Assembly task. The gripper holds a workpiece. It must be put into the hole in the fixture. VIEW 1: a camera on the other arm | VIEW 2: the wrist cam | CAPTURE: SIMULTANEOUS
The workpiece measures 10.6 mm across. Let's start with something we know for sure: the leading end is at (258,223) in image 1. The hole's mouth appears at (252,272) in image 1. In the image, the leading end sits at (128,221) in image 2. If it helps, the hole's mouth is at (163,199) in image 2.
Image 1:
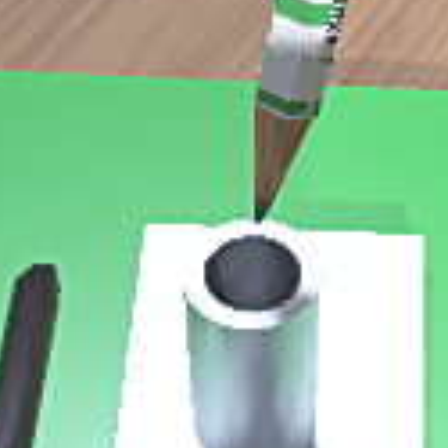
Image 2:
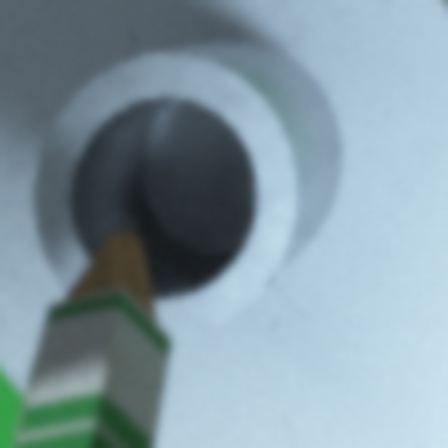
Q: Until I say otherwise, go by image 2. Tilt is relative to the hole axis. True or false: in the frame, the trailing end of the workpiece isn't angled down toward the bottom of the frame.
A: False
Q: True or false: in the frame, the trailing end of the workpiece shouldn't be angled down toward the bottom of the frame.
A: True
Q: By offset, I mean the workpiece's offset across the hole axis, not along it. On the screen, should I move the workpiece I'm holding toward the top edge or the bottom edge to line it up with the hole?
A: top
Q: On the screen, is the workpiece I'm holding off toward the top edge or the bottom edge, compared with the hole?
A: bottom
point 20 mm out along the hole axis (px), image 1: (250,185)
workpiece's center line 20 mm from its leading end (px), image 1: (285,105)
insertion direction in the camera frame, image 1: [-0.06, 0.65, 0.76]
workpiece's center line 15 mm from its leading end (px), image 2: (108,316)
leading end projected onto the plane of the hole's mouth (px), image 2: (152,207)
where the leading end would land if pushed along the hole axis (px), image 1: (258,273)
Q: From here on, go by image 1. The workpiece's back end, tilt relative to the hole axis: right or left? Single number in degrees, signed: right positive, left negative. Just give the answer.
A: 12
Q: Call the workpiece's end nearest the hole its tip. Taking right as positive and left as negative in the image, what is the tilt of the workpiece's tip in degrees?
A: -12°
